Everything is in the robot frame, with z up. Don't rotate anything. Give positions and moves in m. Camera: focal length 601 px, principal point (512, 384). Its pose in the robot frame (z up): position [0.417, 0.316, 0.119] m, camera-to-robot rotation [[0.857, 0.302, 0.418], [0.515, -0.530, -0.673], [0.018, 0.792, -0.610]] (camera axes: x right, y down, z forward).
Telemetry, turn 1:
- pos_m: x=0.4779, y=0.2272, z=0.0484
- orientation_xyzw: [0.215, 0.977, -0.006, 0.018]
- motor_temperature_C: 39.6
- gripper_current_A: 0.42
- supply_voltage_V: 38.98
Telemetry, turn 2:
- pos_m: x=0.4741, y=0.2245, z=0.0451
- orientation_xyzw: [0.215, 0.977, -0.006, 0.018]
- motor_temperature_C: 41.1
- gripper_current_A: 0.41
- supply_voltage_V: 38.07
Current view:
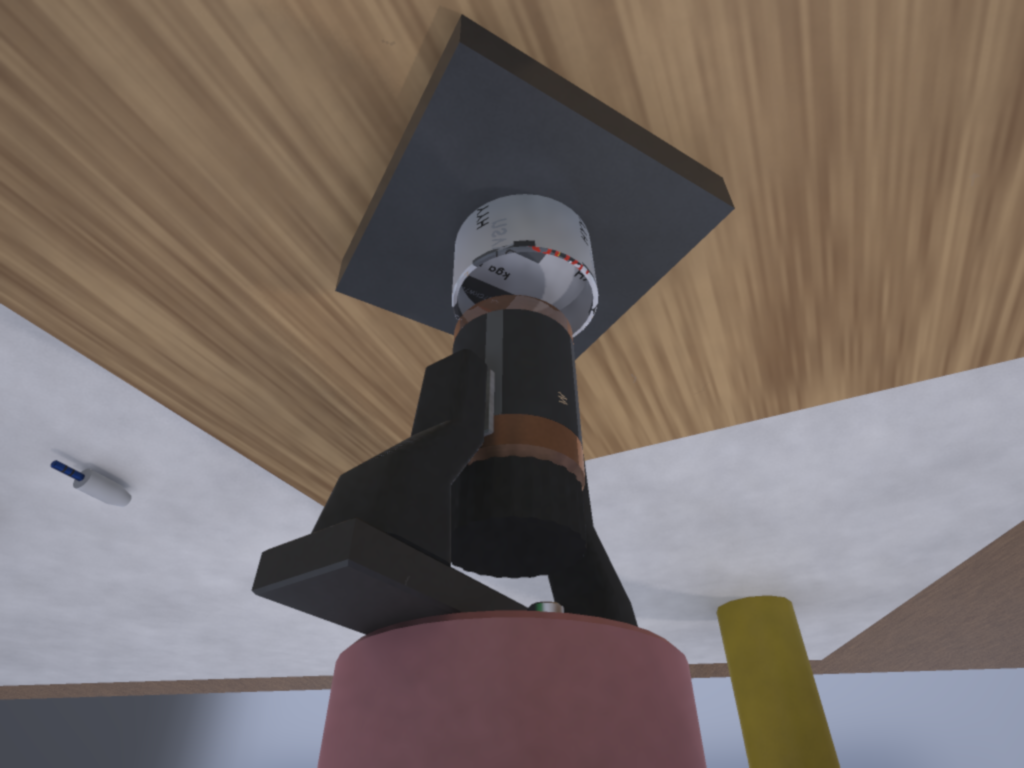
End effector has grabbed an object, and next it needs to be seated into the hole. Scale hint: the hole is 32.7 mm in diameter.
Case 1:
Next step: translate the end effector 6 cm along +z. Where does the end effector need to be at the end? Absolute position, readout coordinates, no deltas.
x=0.4741, y=0.2245, z=0.1051
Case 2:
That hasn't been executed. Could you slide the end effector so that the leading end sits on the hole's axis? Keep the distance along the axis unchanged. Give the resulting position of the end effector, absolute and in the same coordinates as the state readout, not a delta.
x=0.4736, y=0.2310, z=0.0451
